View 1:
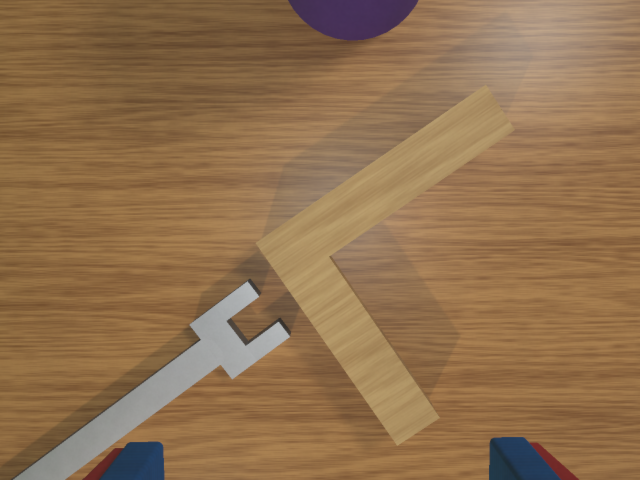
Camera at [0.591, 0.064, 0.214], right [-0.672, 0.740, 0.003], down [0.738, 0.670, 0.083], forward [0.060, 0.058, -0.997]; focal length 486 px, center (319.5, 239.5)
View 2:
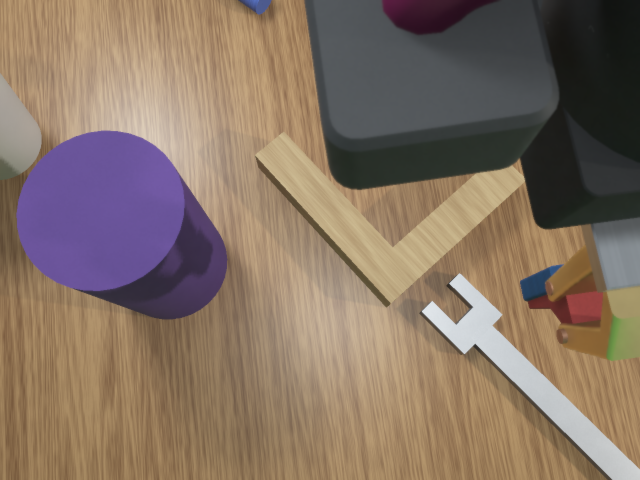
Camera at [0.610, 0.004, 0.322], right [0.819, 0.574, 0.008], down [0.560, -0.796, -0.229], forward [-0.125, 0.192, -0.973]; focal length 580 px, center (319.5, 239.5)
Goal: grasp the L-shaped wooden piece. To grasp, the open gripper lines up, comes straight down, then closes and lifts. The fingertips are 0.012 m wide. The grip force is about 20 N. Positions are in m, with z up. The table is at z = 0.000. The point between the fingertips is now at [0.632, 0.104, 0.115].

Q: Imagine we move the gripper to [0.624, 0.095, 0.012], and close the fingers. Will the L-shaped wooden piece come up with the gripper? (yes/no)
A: yes
